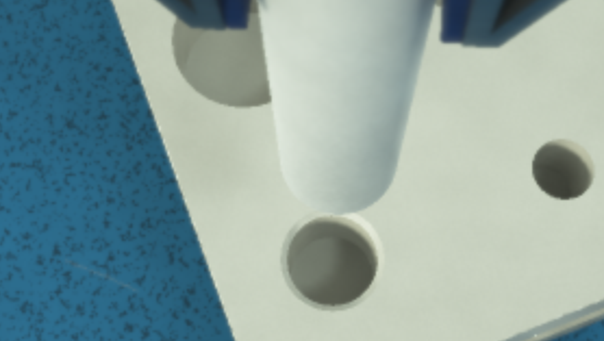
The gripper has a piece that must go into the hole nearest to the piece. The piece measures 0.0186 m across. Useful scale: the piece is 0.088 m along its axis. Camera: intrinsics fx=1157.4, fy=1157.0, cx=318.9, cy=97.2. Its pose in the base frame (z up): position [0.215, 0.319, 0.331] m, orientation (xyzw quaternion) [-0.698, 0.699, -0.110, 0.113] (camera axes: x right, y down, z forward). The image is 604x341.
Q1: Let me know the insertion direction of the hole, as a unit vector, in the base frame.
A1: [0.00, 0.00, -1.00]
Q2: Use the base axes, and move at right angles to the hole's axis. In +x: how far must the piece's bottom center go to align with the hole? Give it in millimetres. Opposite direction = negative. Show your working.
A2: Move right ≈ -0.5 mm, along [0.00, -1.00, 0.00]
Move down in the image ≈ 1.8 mm, along [-1.00, 0.00, 0.00]
x: -0.5 × 0.0 + 1.8 × -1.0 = -1.8 mm
Answer: -1.8
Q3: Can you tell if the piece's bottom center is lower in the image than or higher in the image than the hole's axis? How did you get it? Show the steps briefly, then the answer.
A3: Bottom at (338, 157), hole at (332, 258)
Gap along the axis ≈ 79.7 mm
Pushed straight in, it lands at (334, 251)
Its miss has a component of 7.9 px up in the image
Scale that way ≈ 4.45 px/mm
Offset = 7.9 / 4.45 = 1.8 mm
Answer: higher
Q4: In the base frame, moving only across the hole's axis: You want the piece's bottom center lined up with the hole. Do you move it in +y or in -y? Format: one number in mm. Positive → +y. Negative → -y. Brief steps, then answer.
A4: Move right ≈ -0.5 mm, along [0.00, -1.00, 0.00]
Move down in the image ≈ 1.8 mm, along [-1.00, 0.00, 0.00]
y: -0.5 × -1.0 + 1.8 × 0.0 = 0.5 mm
Answer: 0.5
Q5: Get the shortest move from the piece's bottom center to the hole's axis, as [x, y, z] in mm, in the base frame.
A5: [-1.8, 0.5, 0.0]
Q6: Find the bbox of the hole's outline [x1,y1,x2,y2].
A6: [286, 214, 378, 304]
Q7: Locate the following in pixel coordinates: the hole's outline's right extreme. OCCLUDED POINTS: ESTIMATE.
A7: (378, 258)
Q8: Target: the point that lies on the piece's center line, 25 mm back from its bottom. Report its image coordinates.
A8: (341, 109)
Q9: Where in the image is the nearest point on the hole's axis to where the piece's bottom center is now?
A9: (335, 168)
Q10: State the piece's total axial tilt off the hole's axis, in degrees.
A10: 0
